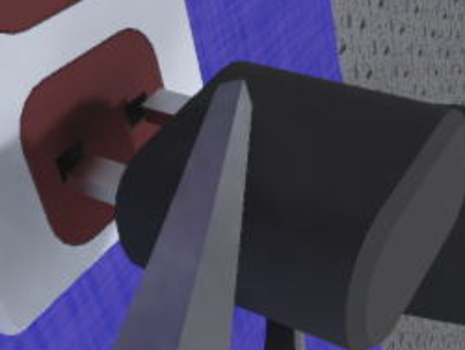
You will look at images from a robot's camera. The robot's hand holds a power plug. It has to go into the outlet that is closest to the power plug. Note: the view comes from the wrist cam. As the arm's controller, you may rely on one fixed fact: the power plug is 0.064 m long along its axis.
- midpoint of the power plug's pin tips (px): (116, 136)
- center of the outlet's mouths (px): (107, 134)
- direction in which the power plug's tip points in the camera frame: [-0.85, -0.27, 0.44]
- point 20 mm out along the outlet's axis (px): (191, 142)
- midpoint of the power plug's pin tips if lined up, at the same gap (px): (125, 136)
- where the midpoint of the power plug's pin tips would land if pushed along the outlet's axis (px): (98, 134)
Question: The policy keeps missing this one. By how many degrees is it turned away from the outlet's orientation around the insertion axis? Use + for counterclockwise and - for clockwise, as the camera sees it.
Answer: 9°
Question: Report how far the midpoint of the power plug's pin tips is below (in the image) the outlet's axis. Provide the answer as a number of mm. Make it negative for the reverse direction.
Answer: 0
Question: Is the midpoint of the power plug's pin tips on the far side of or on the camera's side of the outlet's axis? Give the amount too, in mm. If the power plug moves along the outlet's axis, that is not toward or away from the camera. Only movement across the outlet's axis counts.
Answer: 3 mm to the camera's side
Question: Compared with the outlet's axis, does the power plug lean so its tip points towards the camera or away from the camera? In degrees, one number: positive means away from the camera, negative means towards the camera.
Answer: +1
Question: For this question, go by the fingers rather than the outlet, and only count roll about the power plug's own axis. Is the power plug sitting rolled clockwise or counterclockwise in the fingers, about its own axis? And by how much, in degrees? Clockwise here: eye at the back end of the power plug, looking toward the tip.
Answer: 5 deg counterclockwise
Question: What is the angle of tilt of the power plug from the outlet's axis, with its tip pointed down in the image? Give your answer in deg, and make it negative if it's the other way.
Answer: -9
